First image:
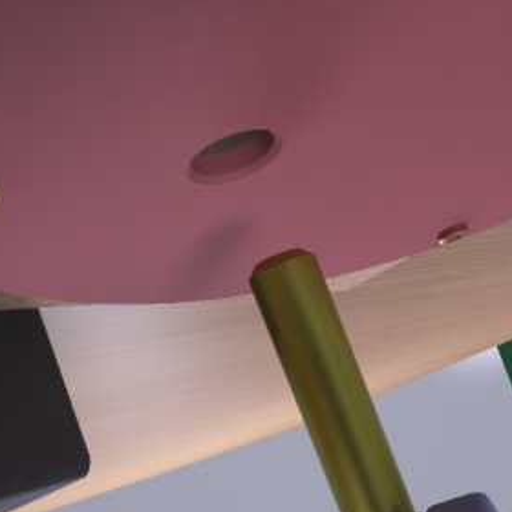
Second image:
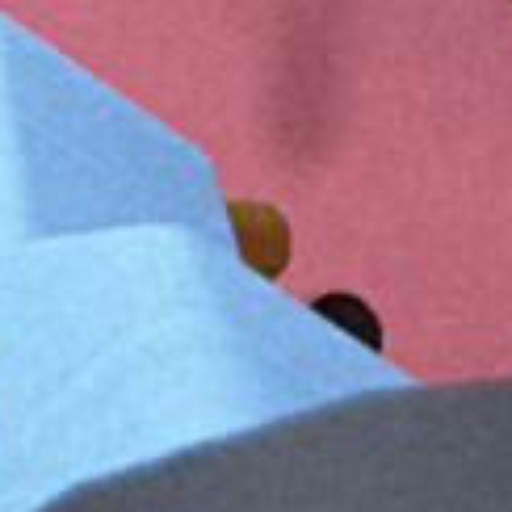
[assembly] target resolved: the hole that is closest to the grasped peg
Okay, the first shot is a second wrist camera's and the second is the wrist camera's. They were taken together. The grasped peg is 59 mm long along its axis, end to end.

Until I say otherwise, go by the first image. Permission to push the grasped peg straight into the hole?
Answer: No. Tilt the grasped peg's back end 7° nearer to the camera, pivoting on its tip. Shift the grasped peg 0.85 cm nearer to the camera. Then guide it straight in.
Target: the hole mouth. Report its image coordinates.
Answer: (235, 158)
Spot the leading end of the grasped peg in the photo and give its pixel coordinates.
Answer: (277, 258)
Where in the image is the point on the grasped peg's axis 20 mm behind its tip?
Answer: (358, 462)
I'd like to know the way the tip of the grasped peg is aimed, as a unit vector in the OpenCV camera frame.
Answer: [-0.37, -0.93, -0.05]
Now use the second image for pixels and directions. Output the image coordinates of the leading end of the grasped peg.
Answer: (259, 244)
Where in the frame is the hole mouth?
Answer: (336, 336)
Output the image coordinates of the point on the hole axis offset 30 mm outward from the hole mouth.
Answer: (157, 403)
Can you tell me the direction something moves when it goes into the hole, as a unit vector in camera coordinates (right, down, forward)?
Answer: [0.56, -0.10, 0.82]
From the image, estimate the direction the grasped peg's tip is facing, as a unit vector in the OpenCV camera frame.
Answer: [0.61, 0.01, 0.79]
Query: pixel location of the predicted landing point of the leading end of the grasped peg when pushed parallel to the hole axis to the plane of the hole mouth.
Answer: (291, 237)
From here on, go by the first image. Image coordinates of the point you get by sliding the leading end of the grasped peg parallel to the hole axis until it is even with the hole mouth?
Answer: (254, 194)
